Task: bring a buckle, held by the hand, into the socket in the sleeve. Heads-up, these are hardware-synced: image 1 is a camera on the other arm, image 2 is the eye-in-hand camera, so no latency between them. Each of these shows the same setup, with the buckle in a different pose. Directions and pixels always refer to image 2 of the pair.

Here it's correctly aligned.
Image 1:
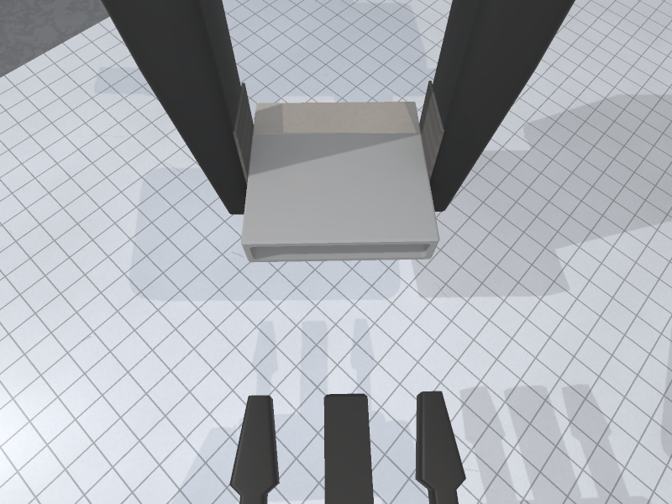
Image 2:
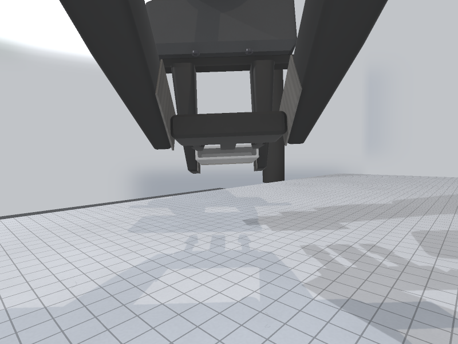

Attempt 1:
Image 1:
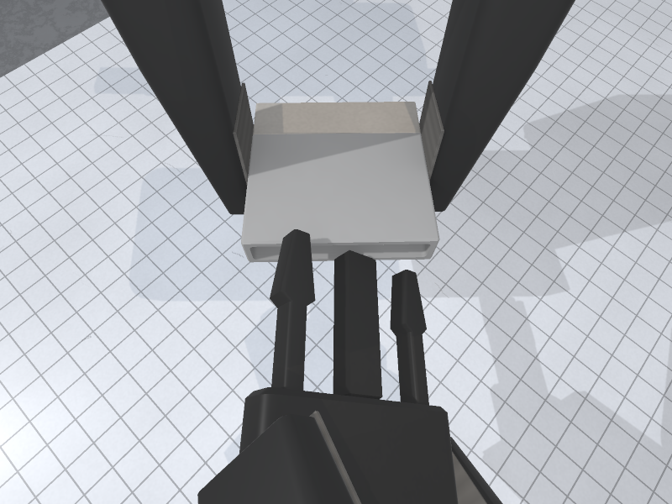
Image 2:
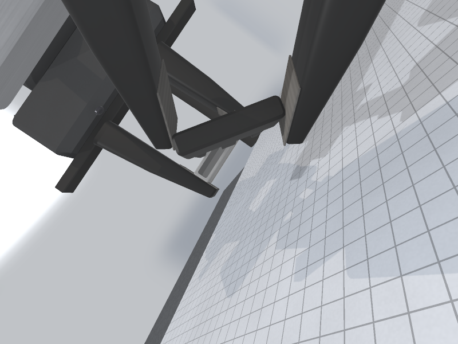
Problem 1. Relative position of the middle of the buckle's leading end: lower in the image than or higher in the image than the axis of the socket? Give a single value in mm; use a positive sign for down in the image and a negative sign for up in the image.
-1.5
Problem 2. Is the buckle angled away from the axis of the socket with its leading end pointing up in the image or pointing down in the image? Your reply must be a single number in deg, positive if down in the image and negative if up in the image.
-2
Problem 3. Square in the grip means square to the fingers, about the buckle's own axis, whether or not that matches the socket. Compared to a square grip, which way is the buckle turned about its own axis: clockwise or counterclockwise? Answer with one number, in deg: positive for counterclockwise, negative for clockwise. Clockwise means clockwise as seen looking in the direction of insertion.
19
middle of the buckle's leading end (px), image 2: [227, 142]
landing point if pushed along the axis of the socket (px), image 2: [227, 142]
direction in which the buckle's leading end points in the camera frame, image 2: [-0.02, 0.02, 1.00]

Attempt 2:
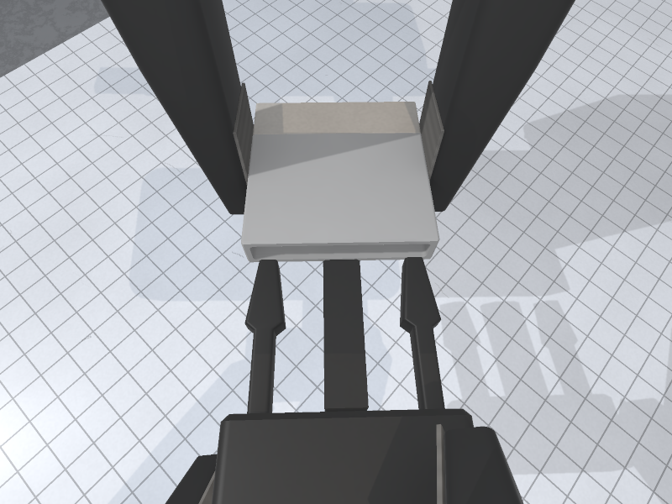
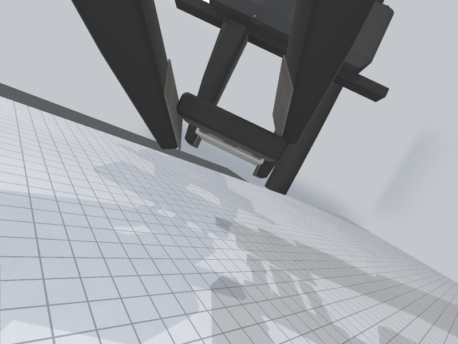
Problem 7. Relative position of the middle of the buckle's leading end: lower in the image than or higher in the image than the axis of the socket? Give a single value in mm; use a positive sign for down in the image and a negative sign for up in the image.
-0.1
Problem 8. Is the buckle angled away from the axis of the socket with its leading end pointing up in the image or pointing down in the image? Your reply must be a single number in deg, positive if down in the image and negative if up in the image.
0
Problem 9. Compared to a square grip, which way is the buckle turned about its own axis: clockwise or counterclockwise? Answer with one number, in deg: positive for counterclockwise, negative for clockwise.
-28
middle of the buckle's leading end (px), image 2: [232, 140]
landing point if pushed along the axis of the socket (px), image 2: [232, 141]
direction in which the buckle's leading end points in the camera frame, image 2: [0.02, -0.01, 1.00]
